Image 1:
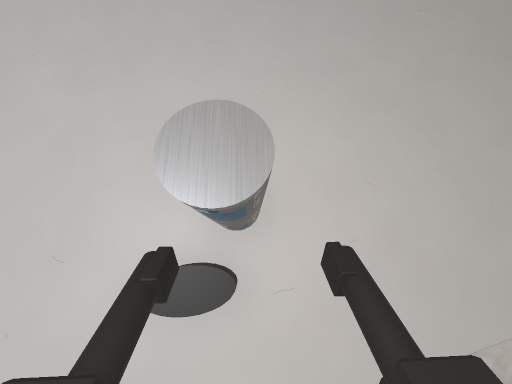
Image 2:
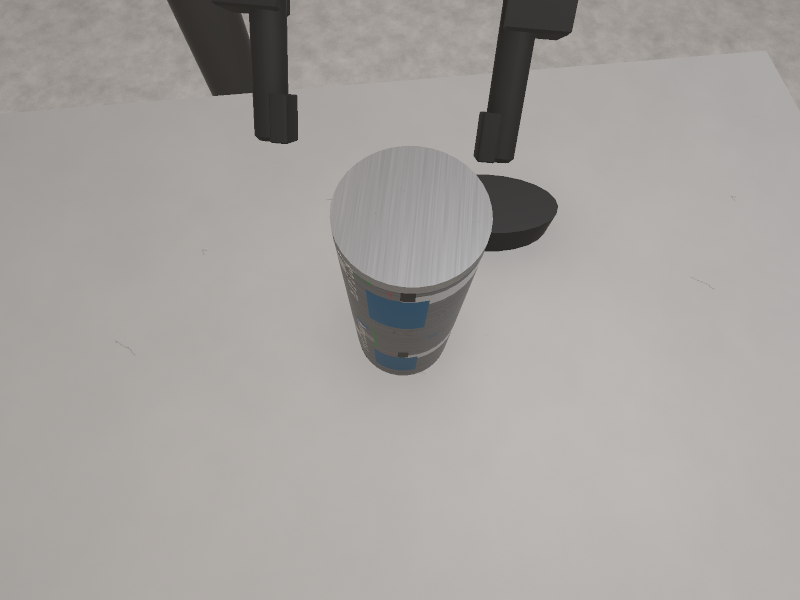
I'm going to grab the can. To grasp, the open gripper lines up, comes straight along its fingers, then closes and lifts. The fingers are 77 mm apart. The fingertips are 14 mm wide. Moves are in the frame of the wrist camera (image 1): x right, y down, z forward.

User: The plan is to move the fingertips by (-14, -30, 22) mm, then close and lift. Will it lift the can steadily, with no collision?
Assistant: Yes.

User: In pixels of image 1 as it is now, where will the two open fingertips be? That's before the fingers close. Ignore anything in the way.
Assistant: (170, 198) and (289, 196)

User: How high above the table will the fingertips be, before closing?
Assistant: 92 mm
